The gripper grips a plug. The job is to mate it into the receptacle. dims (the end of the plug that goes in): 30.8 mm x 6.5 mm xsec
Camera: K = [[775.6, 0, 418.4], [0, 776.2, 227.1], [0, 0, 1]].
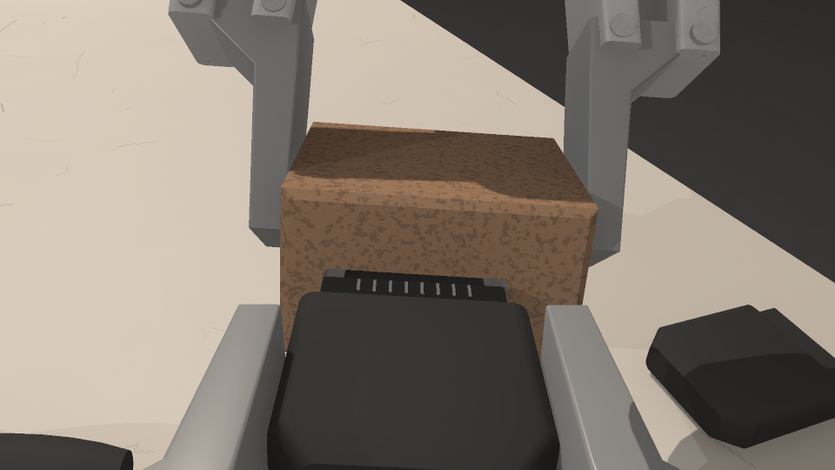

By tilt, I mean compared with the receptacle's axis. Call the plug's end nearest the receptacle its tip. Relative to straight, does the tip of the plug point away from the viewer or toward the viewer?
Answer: toward

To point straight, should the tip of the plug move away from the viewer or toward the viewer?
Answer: away

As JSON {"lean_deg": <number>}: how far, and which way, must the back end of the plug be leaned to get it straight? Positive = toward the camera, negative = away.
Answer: {"lean_deg": 5}

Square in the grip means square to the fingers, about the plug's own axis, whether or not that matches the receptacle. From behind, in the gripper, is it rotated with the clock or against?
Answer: with

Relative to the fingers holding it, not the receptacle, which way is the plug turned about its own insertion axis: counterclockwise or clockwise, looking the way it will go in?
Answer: Clockwise
